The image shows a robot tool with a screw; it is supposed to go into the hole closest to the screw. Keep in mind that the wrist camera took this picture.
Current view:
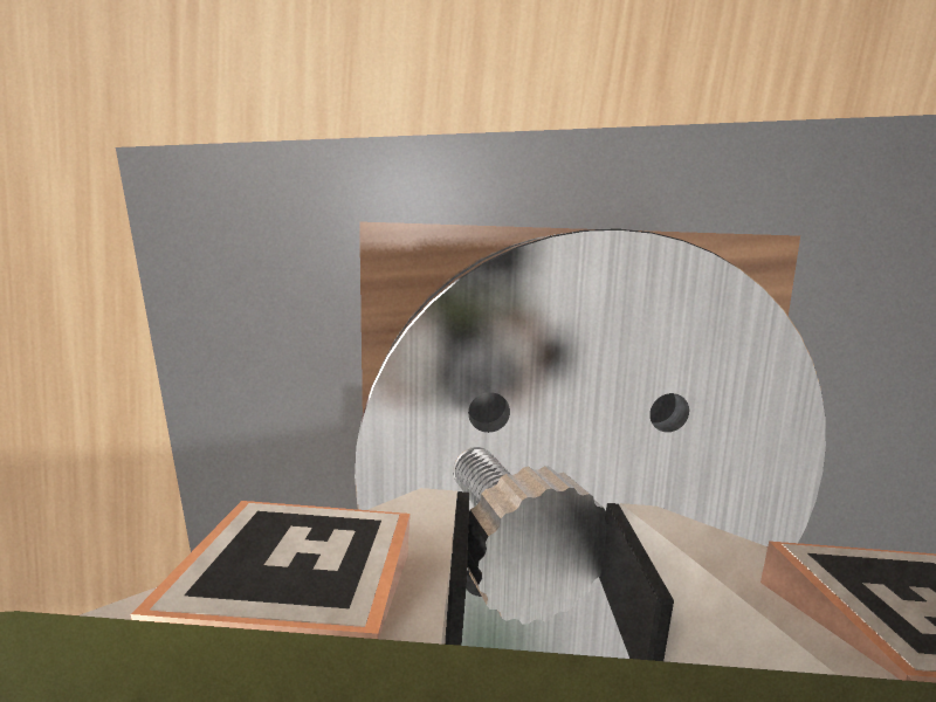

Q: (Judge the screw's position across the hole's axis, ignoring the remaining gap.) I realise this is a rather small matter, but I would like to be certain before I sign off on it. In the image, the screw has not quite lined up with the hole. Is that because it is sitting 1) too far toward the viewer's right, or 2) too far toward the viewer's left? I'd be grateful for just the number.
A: 2
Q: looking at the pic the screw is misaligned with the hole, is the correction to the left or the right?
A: to the right
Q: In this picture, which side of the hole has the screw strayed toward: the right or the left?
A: It has strayed toward the left.
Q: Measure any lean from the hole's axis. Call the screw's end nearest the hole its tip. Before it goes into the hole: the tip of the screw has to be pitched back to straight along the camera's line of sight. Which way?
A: Away from the lens
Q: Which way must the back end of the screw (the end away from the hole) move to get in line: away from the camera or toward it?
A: Toward it
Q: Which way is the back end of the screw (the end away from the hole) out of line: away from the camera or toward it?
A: Away from the camera
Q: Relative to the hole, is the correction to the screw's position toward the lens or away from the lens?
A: Toward the lens
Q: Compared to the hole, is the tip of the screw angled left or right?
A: Left.
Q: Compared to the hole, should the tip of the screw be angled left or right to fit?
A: Right.
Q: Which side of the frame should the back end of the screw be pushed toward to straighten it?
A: Left
